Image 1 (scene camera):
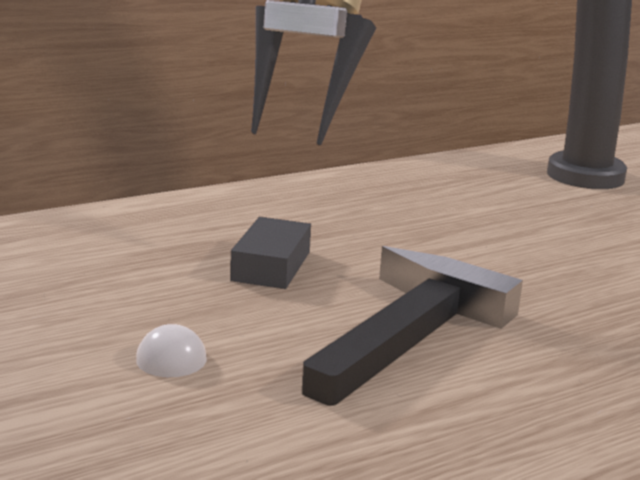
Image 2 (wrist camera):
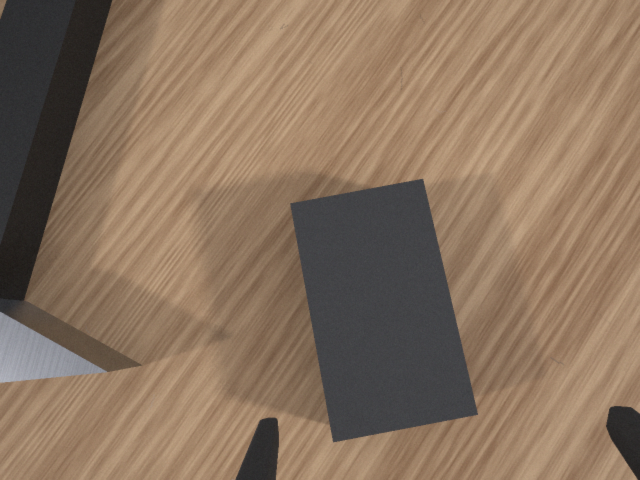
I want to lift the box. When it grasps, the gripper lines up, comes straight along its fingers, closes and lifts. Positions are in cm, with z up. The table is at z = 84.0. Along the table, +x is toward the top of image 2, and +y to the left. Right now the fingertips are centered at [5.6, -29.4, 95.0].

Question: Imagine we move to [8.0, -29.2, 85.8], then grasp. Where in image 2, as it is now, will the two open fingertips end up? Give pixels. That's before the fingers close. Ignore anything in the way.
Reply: [300, 313] and [459, 307]

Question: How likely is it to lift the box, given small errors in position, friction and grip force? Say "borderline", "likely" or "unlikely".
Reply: likely
